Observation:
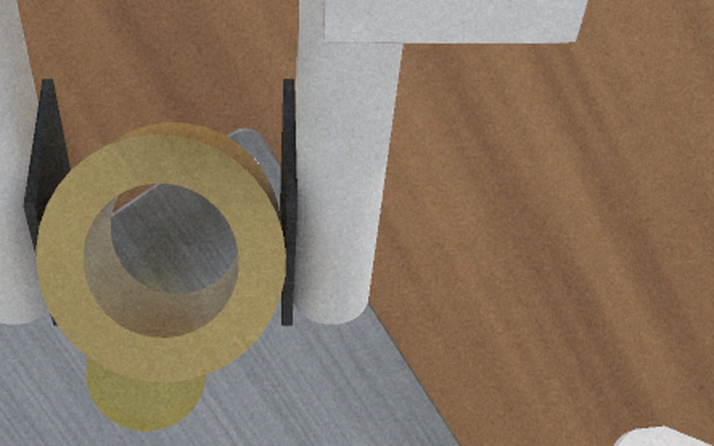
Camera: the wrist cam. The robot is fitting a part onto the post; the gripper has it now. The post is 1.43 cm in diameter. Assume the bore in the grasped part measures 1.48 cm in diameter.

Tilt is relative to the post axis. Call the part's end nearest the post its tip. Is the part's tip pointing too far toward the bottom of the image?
No
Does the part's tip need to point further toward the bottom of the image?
Yes
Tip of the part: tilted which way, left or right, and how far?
5° to the right
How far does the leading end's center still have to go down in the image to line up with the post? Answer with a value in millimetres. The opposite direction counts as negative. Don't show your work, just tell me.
17
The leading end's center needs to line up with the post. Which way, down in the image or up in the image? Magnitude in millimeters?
17 mm down
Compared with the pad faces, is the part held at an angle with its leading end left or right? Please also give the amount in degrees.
0°
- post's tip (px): [146, 375]
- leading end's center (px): [176, 229]
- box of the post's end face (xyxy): [102, 331, 189, 418]
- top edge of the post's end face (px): [145, 331]
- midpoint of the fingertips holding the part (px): [176, 264]
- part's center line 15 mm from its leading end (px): [165, 251]
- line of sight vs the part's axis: 9°
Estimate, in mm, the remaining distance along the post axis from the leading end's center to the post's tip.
Hard to tell from nearly end-on: probably 0 to 12 mm. A side view would settle it.
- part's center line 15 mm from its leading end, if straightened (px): [178, 234]
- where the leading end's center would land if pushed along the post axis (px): [175, 228]
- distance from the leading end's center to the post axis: 17 mm
